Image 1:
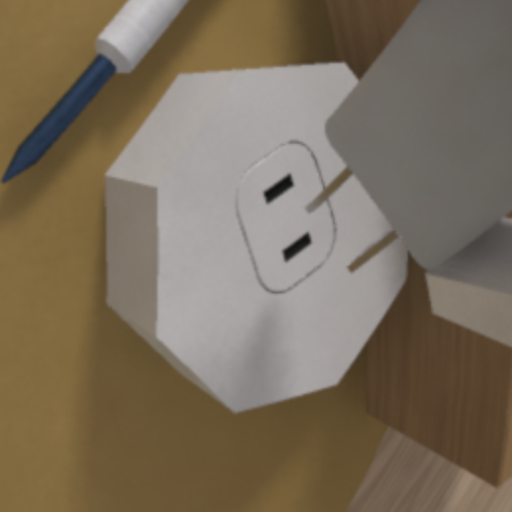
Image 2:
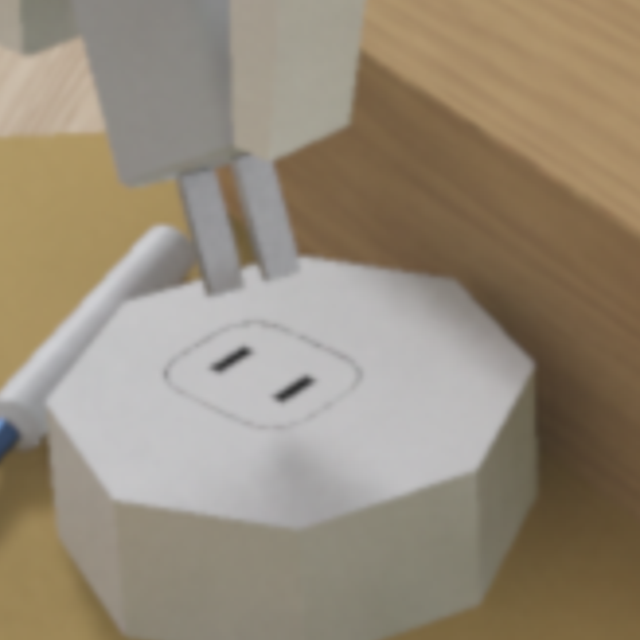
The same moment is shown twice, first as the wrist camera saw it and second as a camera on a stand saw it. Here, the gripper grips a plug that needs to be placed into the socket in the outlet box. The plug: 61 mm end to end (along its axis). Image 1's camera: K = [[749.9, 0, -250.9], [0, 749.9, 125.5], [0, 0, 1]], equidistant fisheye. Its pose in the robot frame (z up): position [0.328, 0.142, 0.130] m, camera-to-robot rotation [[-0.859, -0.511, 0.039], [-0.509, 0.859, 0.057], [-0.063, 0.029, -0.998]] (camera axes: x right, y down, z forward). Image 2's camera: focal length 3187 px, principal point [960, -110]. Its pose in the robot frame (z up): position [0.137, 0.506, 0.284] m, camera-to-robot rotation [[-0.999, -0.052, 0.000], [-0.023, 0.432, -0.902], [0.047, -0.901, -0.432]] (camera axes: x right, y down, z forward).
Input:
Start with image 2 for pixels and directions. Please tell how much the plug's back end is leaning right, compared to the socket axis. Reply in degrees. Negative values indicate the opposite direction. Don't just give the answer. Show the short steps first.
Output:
Leading end at [254, 285]
30 mm back along its center line: [201, 88]
If it were straight, that would be at [243, 107]
The difference has a component of 41.7 px left
At about 7.11 px/mm, that's 41.7 / 7.11 = 5.9 mm
Its back end leans asin(5.9 / 30) = 11° that way, so its leading end points right
=> -11
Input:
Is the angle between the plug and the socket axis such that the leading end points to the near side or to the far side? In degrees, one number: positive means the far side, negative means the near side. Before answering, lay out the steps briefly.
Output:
If it were straight, the plug would be seen about 58° from end-on
It's seen about 91° from end-on
Its back end leans 91 - 58 = 33° to the far side, so its leading end points to the near side
=> -33
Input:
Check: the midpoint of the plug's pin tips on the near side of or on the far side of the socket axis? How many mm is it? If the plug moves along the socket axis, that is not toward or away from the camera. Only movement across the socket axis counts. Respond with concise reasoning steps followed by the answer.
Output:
Image 2: leading end at [254, 285], socket at [262, 374]
Image 1: leading end at [336, 232], socket at [288, 218]
Let g be the gap along the axis, d the offset away from image 2's camera, and s the offset to the right in image 2
s ≈ -0.5 mm
In image 2 it looks 12.9 mm out along the axis: 0.83 g + 0.56 d = 12.9
In image 1 it looks 0.5 mm across the axis (down is positive): -1.0 d + 0.07 s = 0.5
Solving: g = 15.9 mm, d = -0.5 mm
=> near side, 0.5 mm
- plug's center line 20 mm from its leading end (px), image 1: [401, 174]
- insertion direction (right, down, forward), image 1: [0.06, -0.03, 1.00]
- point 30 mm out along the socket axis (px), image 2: [253, 200]
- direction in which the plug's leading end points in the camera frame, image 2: [0.27, 0.96, -0.07]
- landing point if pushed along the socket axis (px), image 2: [259, 376]
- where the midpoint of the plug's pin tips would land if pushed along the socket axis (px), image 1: [285, 220]
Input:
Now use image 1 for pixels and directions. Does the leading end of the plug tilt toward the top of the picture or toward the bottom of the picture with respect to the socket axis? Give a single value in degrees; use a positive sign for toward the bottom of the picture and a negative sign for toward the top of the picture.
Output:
+33
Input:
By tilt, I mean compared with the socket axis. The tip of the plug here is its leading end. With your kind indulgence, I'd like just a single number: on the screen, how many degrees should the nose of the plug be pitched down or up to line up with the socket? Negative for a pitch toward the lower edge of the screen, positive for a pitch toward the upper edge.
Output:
+33°
